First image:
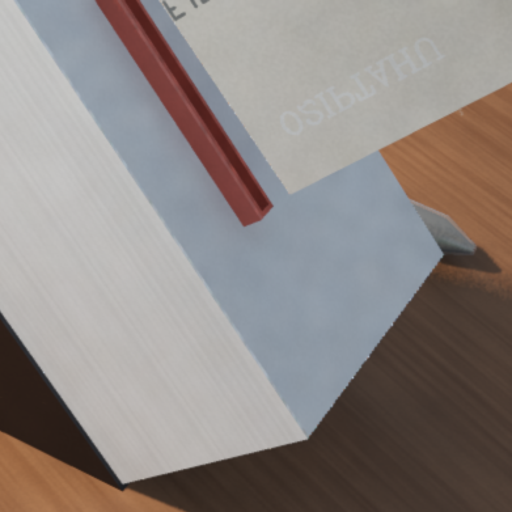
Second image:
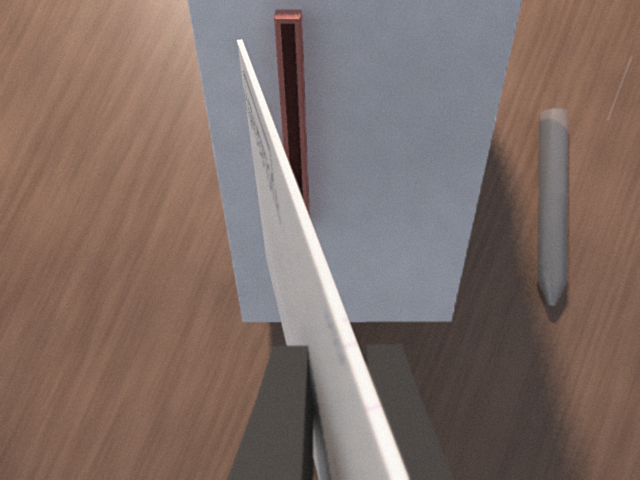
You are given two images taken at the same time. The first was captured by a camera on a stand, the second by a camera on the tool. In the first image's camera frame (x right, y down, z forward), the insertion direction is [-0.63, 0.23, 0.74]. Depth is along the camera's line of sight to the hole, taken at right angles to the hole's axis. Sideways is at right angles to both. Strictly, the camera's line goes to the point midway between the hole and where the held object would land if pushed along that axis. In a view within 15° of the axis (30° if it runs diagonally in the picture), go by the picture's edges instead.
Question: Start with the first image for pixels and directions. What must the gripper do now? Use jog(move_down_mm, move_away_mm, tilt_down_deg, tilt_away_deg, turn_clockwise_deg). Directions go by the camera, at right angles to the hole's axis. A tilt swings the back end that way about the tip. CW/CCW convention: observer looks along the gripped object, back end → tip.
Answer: jog(0.4, 8.0, 4, -14, 1)

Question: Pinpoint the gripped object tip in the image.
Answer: [214, 80]

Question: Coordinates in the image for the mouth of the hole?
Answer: [191, 94]

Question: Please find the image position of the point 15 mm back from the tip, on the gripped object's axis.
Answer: [277, 44]

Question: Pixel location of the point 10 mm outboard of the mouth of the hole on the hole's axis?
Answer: [226, 77]

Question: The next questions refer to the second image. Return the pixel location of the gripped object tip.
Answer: [255, 165]

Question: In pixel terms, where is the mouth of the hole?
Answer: [294, 144]

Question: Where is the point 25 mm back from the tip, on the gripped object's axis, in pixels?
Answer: [274, 232]

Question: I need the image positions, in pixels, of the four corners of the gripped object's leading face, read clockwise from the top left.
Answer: [238, 47], [242, 46], [269, 253], [265, 254]

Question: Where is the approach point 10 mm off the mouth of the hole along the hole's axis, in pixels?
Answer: [292, 165]

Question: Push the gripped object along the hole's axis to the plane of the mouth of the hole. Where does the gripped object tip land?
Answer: [262, 136]

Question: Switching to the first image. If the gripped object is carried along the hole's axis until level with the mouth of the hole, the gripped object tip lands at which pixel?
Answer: [166, 103]

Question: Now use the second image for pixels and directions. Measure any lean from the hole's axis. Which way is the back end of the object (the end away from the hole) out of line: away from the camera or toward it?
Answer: Toward it

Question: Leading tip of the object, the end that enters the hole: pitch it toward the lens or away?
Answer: Toward the lens
